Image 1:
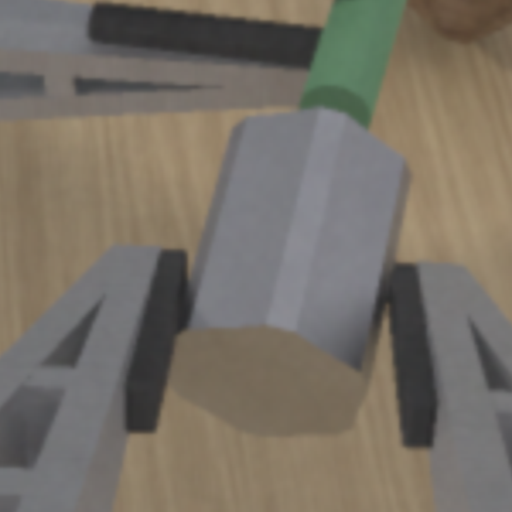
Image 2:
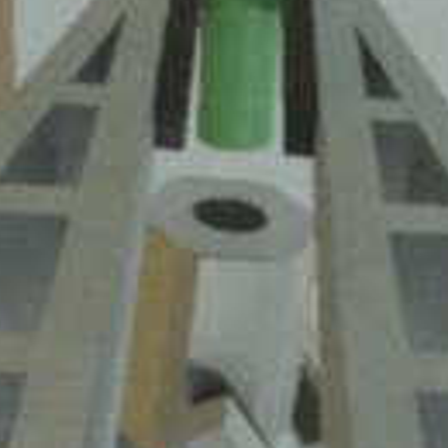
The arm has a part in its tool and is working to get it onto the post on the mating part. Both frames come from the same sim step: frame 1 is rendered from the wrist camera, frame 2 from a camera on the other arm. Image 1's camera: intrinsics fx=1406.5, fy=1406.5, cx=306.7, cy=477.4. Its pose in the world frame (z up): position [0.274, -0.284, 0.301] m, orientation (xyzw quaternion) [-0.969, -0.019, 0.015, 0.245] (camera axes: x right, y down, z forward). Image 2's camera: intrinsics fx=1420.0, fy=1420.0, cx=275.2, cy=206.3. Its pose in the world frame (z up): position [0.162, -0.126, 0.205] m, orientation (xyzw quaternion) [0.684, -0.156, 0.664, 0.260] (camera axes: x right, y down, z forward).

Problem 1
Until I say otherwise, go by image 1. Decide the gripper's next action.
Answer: Swing the part's rear end 3 degrees left and 4 degrees closer to the camera, pivoting on its leading end. Then guide it straight on.
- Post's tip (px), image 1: [334, 114]
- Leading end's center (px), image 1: [316, 173]
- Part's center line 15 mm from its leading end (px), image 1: [283, 309]
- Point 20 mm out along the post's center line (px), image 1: [285, 275]
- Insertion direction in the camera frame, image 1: [0.22, -0.82, 0.53]
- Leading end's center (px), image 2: [230, 215]
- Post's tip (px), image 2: [234, 137]
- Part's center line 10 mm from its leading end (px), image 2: [216, 308]
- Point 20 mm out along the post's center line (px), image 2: [224, 333]
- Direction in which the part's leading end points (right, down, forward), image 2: [0.14, -0.89, -0.44]
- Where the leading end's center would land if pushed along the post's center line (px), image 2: [233, 137]
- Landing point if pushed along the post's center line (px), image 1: [334, 115]
